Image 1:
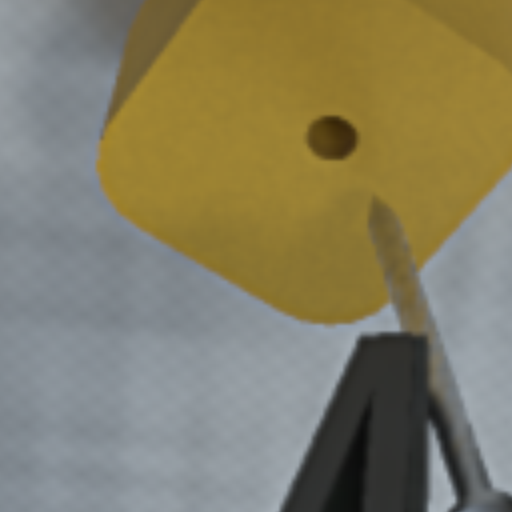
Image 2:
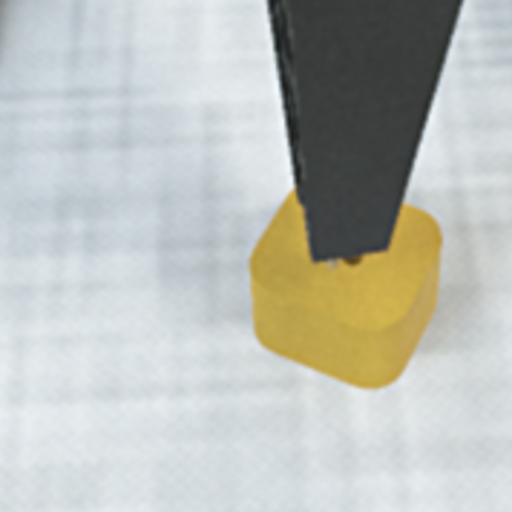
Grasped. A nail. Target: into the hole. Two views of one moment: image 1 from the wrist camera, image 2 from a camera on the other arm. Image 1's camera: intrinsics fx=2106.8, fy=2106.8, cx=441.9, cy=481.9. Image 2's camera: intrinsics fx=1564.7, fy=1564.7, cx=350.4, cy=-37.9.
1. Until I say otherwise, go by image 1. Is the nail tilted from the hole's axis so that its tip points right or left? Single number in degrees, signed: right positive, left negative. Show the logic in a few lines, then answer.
Tip at (374, 196)
30 mm back along its center line: (462, 457)
If it were straight, that would be at (353, 466)
The difference has a component of 107.7 px right
At about 16.37 px/mm, that's 107.7 / 16.37 = 6.6 mm
Its back end leans asin(6.6 / 30) = 13° that way, so its tip points left
=> -13

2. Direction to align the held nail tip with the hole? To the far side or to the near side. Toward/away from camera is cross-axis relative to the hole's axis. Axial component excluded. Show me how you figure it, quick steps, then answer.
Image 1: tip at (374, 196), hole at (332, 138)
Image 2: tip at (332, 269), hole at (352, 255)
Let g be the gap along the axis, d the offset away from image 1's camera, and s the offset to the right in image 1
s ≈ 3.4 mm
In image 1 it looks 3.7 mm out along the axis: 0.52 g + 0.85 d - 0.02 s = 3.7
In image 2 it looks -2.2 mm out along the axis: 0.59 g - 0.09 d - 0.8 s = -2.2
Solving: g = 1.4 mm, d = 3.6 mm
=> Near side

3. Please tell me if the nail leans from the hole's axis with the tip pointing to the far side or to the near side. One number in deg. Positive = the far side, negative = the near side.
2
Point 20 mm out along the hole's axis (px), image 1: (313, 303)
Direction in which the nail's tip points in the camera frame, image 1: [-0.20, -0.63, 0.75]
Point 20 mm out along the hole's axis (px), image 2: (354, 176)
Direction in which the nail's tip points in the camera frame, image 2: [-0.06, 0.56, 0.83]
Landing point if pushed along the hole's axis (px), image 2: (332, 275)
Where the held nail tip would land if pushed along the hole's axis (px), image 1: (375, 185)

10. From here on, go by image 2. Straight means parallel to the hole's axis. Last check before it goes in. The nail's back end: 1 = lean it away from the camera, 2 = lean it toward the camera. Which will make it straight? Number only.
1

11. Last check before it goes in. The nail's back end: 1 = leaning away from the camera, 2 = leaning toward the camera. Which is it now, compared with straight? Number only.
2
